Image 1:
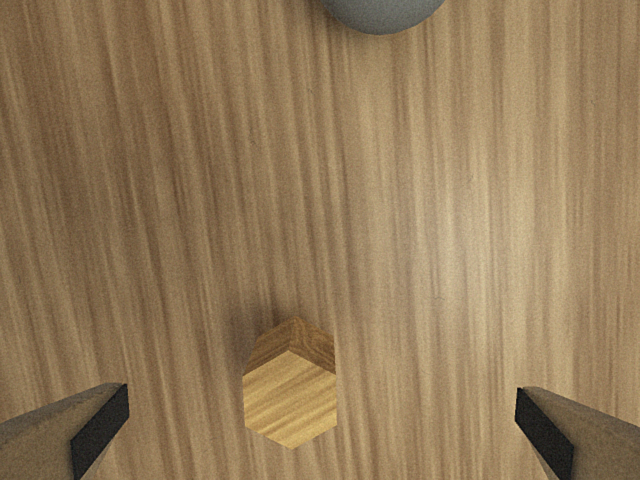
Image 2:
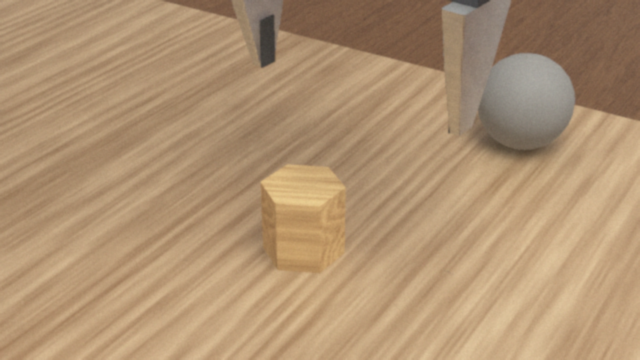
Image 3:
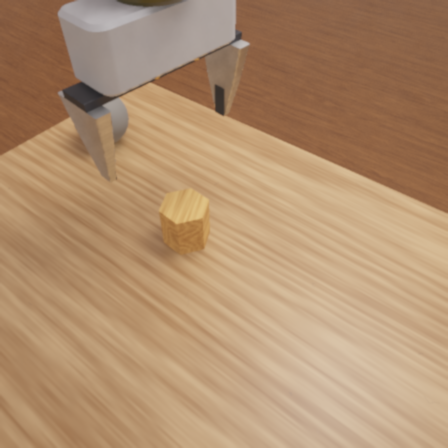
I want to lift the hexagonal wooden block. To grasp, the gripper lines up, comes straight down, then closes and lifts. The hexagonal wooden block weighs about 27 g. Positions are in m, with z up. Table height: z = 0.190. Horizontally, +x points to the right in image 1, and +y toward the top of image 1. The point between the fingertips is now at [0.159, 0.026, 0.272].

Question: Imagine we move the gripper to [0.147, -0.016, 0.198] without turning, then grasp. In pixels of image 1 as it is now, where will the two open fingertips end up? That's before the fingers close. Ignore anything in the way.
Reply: [181, 398] and [412, 400]

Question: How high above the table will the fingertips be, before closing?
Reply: 0.008 m

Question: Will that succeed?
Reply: Yes.
